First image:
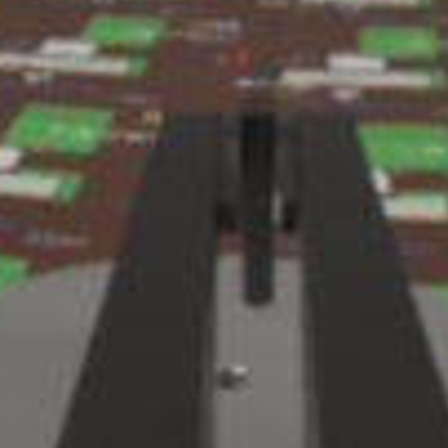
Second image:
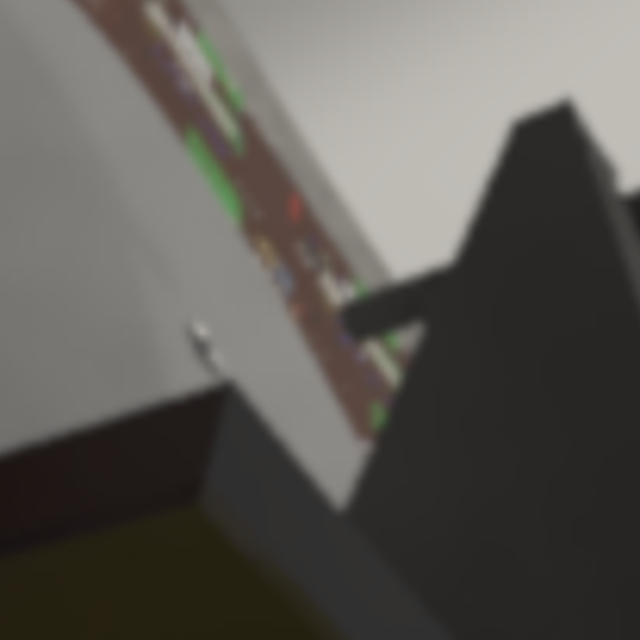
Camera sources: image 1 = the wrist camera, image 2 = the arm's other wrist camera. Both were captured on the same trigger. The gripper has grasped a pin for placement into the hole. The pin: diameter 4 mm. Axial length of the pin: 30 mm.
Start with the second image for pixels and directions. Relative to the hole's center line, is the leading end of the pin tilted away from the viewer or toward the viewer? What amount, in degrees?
13 degrees away
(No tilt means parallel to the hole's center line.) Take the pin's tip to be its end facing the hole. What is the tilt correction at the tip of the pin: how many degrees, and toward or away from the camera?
13° toward the camera
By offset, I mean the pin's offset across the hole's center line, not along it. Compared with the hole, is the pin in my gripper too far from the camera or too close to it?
It's too far from the camera.
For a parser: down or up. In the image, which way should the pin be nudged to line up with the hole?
up
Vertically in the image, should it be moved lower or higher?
Higher
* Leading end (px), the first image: (258, 300)
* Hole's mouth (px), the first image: (225, 377)
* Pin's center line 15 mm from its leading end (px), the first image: (257, 205)
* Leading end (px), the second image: (347, 324)
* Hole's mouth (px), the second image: (204, 350)
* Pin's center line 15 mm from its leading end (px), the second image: (508, 265)
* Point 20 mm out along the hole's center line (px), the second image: (414, 243)
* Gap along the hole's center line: 11.5 mm
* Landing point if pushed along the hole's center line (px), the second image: (229, 383)
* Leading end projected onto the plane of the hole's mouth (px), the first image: (257, 378)
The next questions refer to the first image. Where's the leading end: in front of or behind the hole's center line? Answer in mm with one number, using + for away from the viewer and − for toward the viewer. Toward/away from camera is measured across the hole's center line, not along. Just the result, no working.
-0.1
